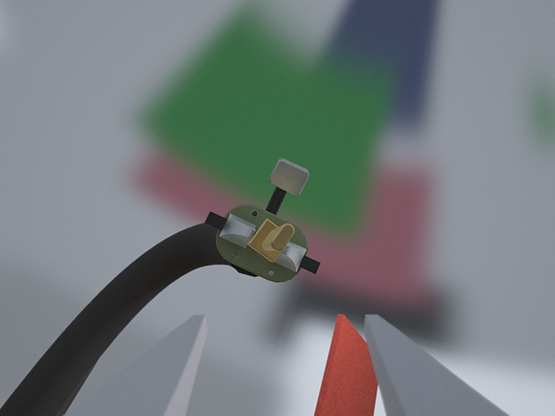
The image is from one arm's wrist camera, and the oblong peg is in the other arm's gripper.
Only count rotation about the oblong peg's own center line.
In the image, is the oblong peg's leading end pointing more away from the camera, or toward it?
Toward
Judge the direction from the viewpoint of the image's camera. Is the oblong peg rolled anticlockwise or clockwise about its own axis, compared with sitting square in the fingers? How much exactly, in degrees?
Clockwise, 11 degrees
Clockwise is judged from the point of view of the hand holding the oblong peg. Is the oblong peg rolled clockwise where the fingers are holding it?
No
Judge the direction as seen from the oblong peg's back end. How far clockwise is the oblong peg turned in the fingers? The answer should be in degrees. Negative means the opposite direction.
-11
